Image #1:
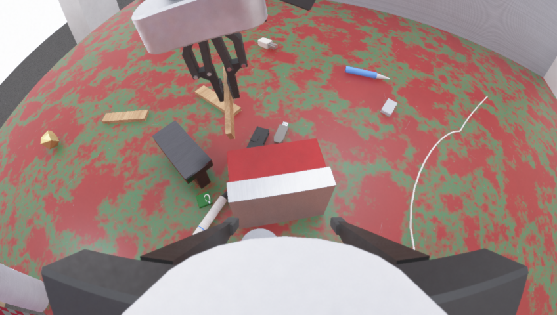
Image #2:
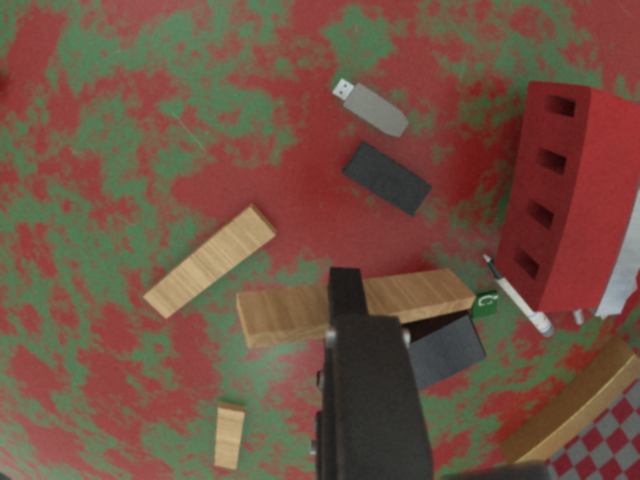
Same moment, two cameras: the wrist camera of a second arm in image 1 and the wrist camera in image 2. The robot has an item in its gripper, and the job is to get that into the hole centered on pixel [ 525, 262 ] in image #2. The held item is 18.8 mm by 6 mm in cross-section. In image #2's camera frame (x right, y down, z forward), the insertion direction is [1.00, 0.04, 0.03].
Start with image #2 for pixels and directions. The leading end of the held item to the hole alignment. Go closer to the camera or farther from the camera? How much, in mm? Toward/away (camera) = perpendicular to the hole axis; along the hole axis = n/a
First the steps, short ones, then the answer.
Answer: Image #2: leading end at (459, 287), hole at (525, 262)
Image #1: leading end at (230, 136), hole at (243, 159)
Let g be the gap along the axis, d the offset away from image #2's camera, and s the offset downward in image #2
s ≈ 10.7 mm
In image #2 it looks 26.8 mm out along the axis: 0.82 g + 0.57 d - 0.02 s = 26.8
In image #1 it looks 26.5 mm out along the axis: 0.82 g - 0.51 d + 0.26 s = 26.5
Solving: g = 30.8 mm, d = 3.1 mm
Answer: 3.1 mm closer
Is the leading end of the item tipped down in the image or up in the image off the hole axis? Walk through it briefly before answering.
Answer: Leading end at (459, 287)
50 mm back along its center line: (350, 305)
If it were straight, that would be at (337, 285)
The difference has a component of 16.7 px down in the image
At about 2.79 px/mm, that's 16.7 / 2.79 = 6.0 mm
Its tail end leans asin(6.0 / 50) = 7° that way, so its leading end points up in the image
Answer: up
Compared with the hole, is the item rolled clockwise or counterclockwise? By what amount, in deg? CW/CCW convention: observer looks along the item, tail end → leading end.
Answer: 7 degrees clockwise
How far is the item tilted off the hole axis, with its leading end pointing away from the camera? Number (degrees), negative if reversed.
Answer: 19
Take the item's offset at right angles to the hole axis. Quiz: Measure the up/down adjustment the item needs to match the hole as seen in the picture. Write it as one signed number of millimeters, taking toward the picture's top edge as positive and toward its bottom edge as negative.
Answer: +10.7 mm
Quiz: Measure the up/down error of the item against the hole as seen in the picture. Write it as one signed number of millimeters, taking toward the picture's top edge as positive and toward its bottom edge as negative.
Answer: -10.7 mm
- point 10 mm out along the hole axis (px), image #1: (242, 151)
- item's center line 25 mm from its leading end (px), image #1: (229, 115)
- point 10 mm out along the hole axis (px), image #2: (506, 261)
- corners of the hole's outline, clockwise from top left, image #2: (517, 244), (539, 265), (534, 280), (513, 258)
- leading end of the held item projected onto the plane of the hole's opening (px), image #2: (521, 286)
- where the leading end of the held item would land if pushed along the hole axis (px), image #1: (232, 159)
